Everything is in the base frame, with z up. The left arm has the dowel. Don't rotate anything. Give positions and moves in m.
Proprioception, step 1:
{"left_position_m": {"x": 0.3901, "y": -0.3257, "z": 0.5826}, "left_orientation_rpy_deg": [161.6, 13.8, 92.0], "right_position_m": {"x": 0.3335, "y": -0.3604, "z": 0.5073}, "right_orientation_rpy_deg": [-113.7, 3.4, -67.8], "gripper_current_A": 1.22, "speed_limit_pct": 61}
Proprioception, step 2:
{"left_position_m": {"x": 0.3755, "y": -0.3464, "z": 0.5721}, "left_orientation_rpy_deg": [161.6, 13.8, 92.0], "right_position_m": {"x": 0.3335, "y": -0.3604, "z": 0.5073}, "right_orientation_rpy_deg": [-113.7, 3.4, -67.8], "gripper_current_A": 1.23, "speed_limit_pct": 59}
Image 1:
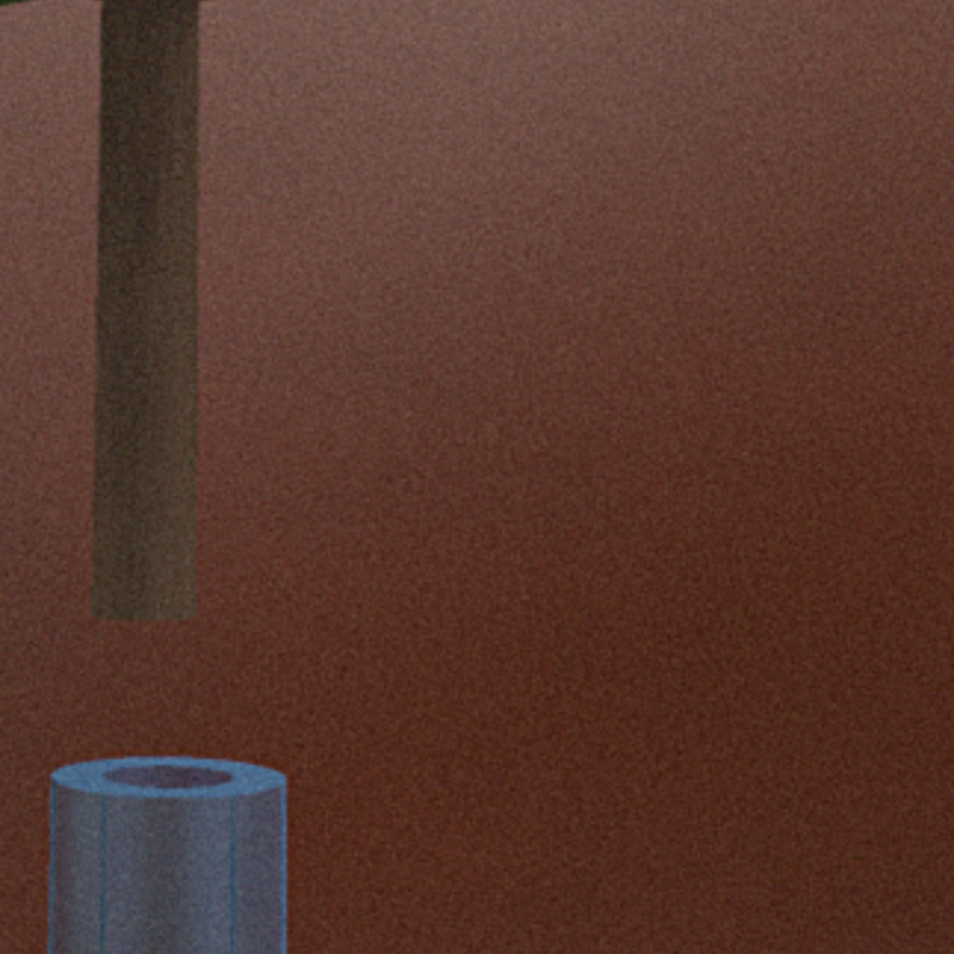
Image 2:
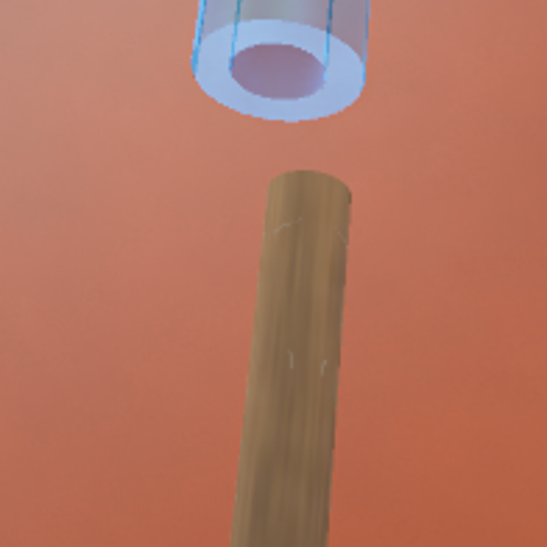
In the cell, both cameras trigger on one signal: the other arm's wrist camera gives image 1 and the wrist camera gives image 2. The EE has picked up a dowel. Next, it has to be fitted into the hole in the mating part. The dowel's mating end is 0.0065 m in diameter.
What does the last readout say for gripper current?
1.23 A
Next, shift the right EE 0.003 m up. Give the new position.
{"x": 0.3335, "y": -0.3604, "z": 0.5103}
